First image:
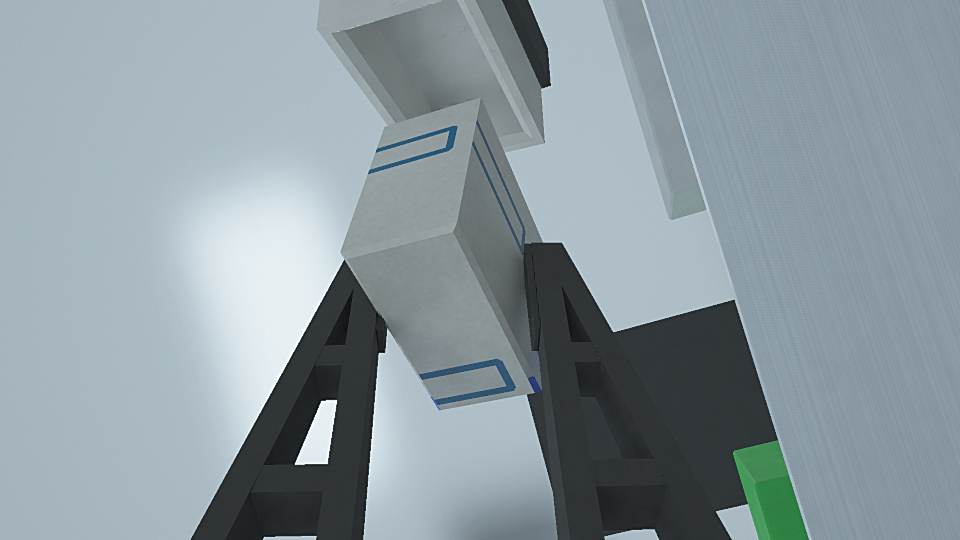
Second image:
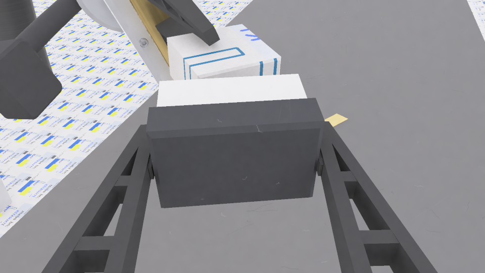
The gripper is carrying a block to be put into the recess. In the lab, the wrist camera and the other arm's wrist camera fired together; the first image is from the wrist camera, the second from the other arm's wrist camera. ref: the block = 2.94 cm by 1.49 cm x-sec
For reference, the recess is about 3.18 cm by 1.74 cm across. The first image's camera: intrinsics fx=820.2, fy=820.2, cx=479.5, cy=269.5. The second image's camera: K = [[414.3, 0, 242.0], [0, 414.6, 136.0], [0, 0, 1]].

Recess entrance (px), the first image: (441, 91)
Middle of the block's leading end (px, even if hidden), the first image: (471, 191)
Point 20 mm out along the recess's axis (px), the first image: (440, 197)
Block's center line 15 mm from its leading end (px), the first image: (459, 254)
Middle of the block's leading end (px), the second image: (241, 87)
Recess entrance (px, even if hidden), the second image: (230, 111)
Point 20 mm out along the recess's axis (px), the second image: (226, 74)
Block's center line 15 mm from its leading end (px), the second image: (222, 66)
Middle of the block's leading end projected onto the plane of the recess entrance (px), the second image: (246, 118)
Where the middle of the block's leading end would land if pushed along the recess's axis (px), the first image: (469, 105)
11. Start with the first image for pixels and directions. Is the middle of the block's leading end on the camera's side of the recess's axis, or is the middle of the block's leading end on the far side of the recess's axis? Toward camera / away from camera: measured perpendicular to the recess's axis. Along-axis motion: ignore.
Far side
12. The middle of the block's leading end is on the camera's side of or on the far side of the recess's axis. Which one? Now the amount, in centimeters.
0.33 cm to the far side
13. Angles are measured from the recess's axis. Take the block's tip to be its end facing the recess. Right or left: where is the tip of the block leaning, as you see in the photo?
right
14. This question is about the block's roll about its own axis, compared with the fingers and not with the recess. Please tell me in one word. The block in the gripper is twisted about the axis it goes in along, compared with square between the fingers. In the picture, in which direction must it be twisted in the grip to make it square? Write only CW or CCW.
CW
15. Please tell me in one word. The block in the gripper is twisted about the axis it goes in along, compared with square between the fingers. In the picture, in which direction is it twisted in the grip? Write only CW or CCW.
CCW
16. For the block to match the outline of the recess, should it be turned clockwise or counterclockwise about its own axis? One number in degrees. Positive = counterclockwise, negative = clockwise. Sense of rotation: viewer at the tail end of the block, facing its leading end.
-2
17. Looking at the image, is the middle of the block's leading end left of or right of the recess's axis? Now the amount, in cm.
0.45 cm right
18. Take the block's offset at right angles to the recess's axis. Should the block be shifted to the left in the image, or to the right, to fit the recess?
It should be shifted to the left.
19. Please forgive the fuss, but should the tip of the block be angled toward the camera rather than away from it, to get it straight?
Yes
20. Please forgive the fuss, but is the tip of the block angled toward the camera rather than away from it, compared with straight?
No
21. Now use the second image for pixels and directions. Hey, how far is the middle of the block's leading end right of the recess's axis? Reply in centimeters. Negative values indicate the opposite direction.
0.43
